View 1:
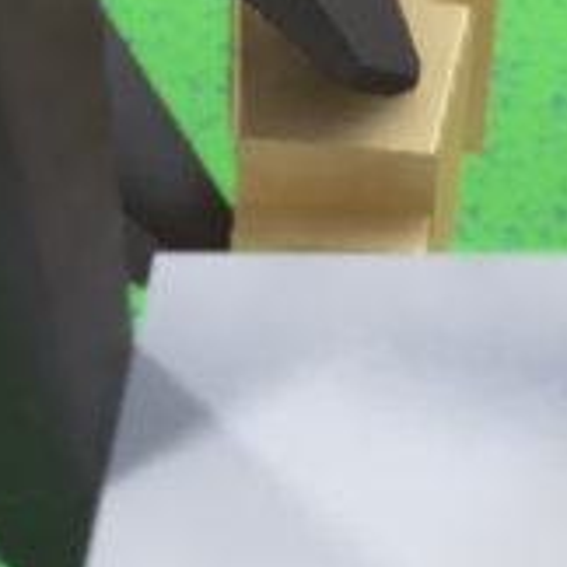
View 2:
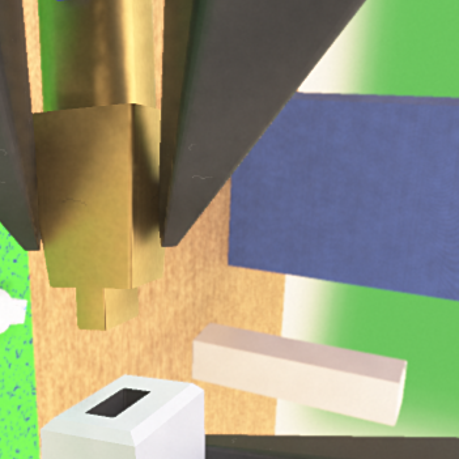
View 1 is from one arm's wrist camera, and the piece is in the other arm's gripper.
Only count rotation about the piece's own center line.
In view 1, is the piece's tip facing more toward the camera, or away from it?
toward
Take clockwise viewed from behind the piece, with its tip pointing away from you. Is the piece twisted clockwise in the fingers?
yes
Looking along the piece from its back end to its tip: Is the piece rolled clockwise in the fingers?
yes
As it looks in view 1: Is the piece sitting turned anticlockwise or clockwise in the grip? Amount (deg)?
anticlockwise, 25.4 degrees
